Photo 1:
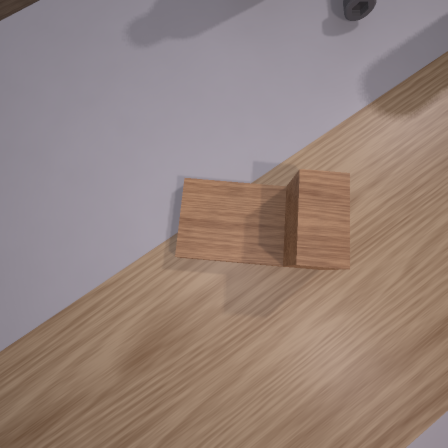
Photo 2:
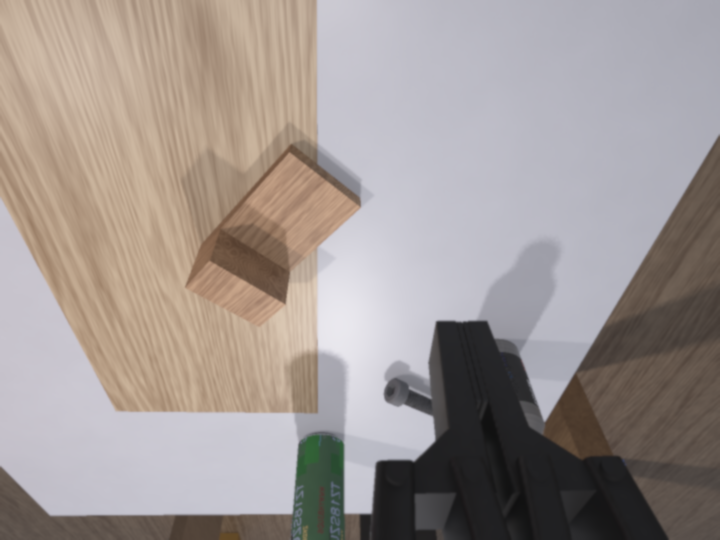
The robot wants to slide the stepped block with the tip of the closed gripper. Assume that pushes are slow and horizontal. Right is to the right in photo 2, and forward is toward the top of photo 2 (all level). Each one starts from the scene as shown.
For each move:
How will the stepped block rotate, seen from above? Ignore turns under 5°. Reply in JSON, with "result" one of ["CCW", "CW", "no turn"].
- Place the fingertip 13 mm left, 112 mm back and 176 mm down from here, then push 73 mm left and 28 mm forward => {"result": "CCW"}
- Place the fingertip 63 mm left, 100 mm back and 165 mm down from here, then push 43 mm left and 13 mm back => {"result": "CW"}
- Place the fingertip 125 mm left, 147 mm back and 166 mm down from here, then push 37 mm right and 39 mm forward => {"result": "CCW"}
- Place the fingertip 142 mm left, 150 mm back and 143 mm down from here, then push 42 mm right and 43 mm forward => {"result": "no turn"}
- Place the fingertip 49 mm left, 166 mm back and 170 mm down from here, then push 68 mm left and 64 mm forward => {"result": "CW"}
